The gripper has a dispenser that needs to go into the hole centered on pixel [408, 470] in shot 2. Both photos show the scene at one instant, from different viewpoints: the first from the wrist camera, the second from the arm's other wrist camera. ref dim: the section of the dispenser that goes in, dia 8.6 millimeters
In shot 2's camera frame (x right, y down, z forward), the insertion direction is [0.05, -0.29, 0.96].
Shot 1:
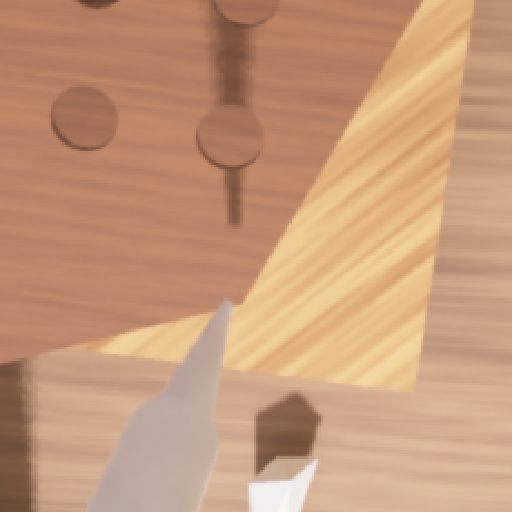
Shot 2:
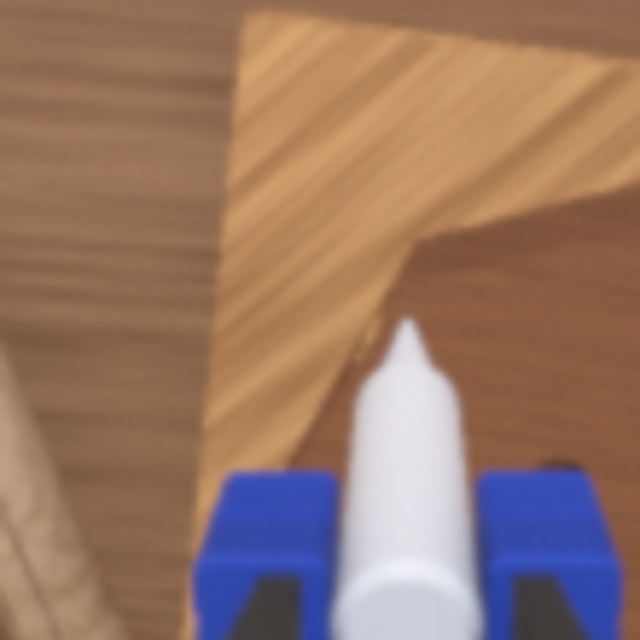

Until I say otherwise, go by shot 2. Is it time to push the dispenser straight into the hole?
No. Tilt the dispenser's tail end 3.0° left, pivoting on its tip. Shift the dispenser 23.3 mm down in the image. Then slide it straight in.
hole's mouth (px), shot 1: [230, 137]
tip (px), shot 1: [226, 305]
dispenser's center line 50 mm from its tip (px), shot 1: [161, 465]
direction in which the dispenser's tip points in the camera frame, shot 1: [0.10, -0.27, 0.96]
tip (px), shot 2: [407, 326]
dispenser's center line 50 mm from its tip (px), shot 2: [407, 428]
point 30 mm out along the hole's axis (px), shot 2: [397, 537]
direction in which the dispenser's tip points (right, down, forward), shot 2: [0.00, -0.30, 0.95]
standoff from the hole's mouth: 8.8 mm
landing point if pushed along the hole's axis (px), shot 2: [410, 313]
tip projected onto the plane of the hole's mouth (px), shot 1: [232, 283]
